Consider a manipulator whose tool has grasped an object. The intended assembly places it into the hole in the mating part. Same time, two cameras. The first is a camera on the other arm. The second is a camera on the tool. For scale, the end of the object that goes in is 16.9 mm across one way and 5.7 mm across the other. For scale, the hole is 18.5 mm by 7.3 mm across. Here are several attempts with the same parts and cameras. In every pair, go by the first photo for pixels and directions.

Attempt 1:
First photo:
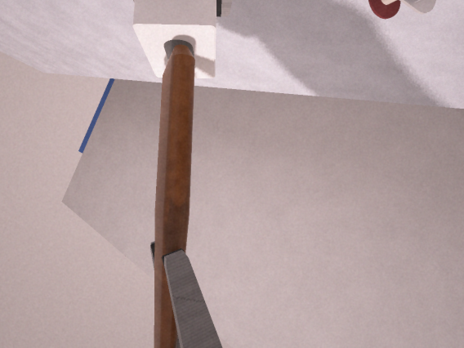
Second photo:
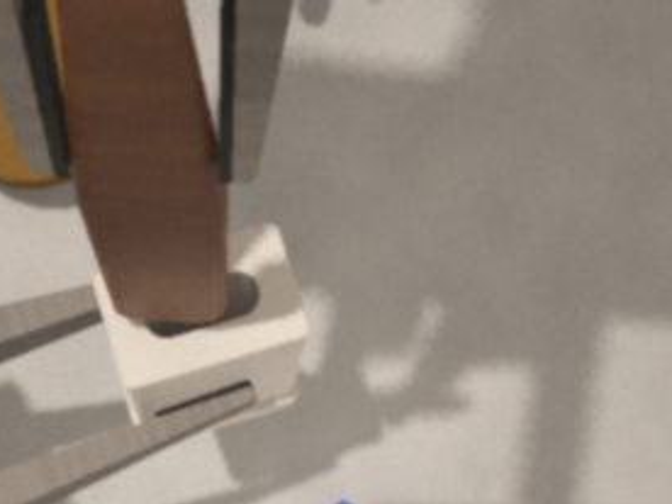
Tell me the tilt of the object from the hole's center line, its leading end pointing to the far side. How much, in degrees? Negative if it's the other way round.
0
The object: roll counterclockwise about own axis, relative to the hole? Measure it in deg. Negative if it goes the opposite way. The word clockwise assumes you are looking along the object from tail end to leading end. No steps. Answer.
-19
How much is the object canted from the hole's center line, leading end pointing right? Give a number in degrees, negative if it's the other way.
0
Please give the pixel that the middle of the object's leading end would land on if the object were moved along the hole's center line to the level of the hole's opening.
[178, 48]

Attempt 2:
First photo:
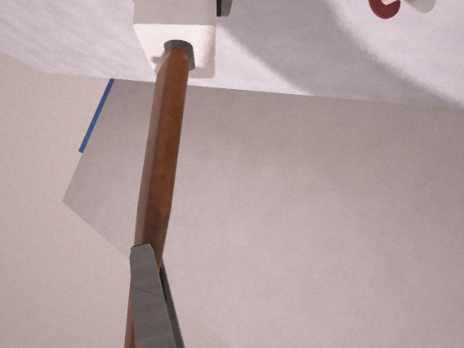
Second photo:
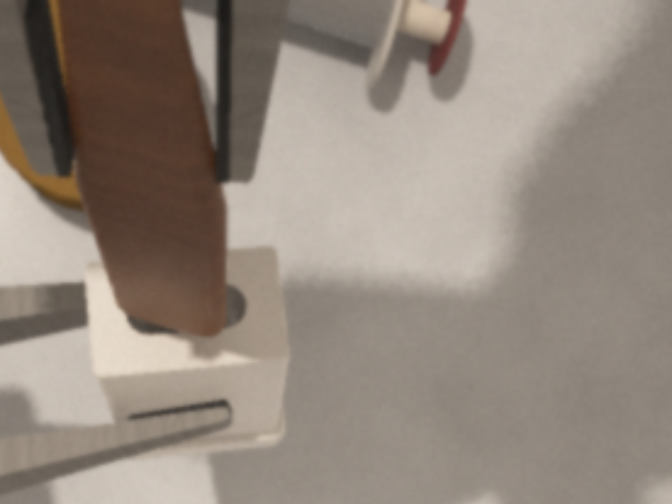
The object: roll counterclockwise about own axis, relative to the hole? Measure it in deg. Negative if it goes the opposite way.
-23
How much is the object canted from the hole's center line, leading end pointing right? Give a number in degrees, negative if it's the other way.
5
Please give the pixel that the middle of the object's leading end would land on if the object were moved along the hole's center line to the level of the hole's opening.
[174, 53]

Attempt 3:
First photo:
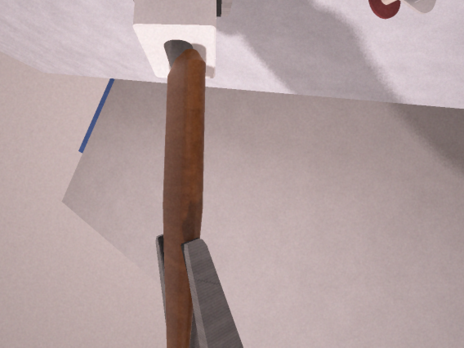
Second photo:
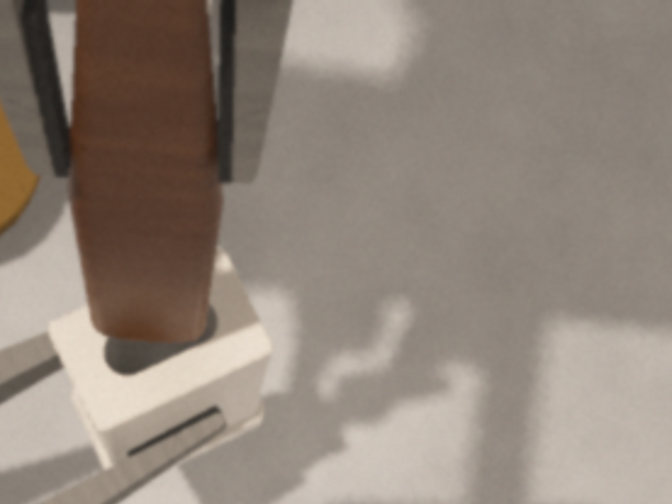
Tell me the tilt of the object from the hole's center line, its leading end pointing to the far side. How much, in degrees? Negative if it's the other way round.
-3
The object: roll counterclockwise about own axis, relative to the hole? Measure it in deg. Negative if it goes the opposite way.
-28
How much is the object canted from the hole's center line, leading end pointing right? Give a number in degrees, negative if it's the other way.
-1
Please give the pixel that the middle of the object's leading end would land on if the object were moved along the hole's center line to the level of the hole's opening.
[185, 55]

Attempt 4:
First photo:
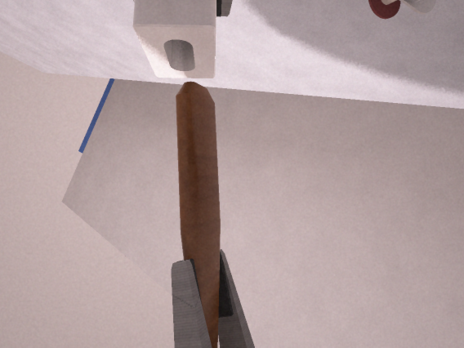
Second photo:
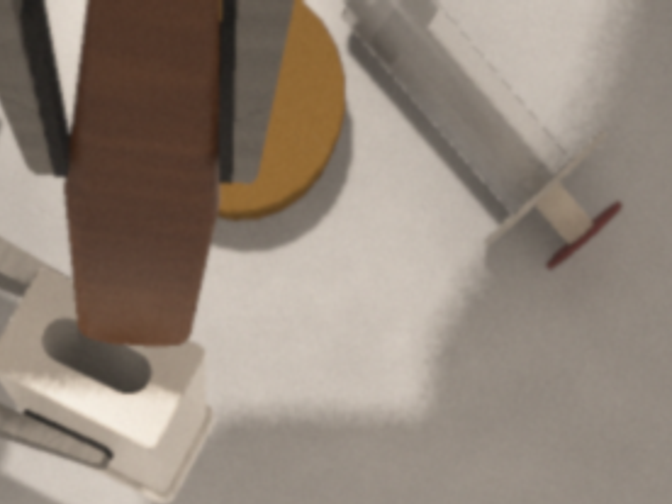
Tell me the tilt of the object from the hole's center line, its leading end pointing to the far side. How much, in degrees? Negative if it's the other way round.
-4
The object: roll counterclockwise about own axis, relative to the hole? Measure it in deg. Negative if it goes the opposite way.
25
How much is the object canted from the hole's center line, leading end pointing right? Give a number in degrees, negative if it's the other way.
-4
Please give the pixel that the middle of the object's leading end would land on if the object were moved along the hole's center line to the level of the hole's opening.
[196, 65]

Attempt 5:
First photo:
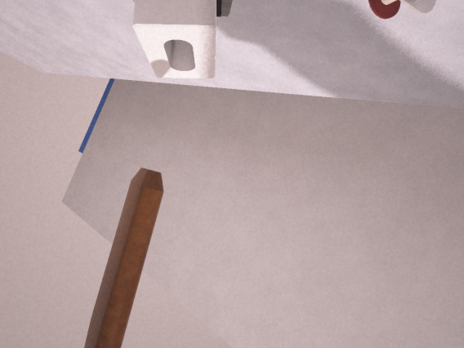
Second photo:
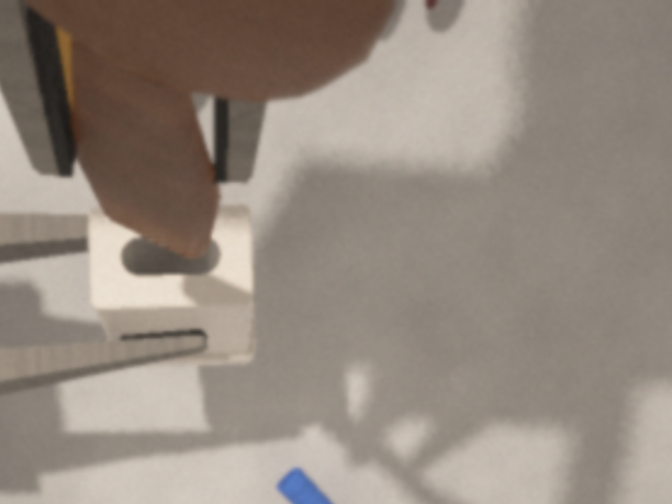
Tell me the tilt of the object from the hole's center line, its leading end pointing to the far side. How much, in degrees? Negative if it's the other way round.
-5
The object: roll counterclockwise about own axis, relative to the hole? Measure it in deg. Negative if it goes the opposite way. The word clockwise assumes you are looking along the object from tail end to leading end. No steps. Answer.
-27
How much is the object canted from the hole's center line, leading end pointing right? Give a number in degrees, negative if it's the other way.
13
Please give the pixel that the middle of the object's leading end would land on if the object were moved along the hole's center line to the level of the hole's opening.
[157, 55]
